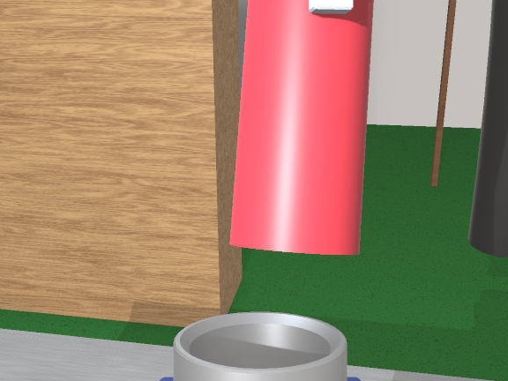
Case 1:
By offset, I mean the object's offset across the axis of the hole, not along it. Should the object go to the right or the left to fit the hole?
It should go to the left.

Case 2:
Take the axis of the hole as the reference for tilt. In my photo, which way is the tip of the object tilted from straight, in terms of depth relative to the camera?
Toward the camera

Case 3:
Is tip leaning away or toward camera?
toward

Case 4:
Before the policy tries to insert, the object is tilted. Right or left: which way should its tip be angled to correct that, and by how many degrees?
Right, 4 degrees

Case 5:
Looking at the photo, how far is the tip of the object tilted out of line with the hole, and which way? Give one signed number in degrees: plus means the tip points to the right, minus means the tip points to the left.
-4°

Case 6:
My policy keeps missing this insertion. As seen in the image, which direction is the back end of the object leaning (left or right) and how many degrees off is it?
Right, 4 degrees

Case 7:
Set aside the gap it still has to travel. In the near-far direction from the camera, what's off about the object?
It's too far from the camera.
